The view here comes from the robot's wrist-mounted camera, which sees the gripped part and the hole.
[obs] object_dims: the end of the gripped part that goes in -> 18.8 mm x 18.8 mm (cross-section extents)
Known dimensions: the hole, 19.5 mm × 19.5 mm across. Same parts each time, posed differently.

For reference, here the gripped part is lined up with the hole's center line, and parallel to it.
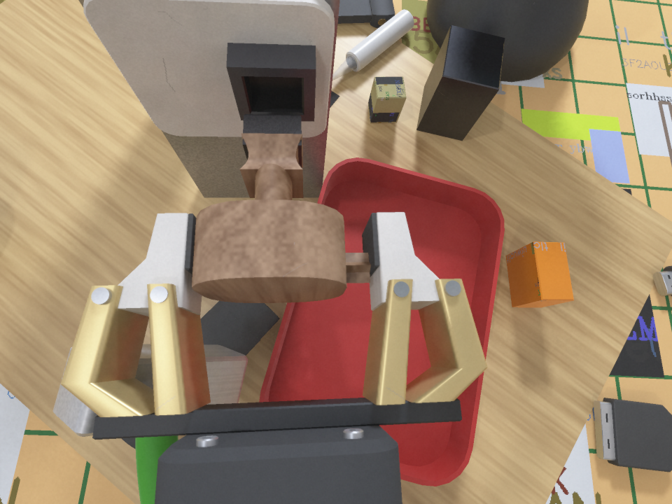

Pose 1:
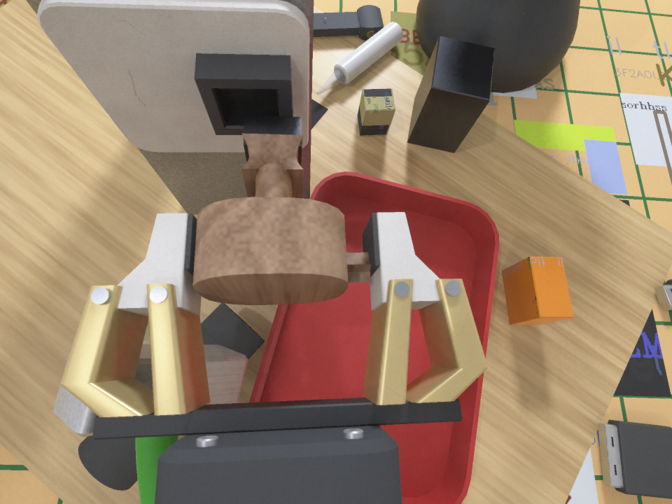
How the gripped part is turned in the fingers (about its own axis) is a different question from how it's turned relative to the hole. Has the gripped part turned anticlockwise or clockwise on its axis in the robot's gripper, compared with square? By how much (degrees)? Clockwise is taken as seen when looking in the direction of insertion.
3° clockwise
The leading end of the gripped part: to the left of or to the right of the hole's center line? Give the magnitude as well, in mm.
8 mm right
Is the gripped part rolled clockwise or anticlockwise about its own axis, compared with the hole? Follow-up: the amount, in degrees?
3° clockwise
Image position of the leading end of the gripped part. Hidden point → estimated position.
x=274, y=132
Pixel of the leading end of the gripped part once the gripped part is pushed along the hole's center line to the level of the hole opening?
x=274, y=122
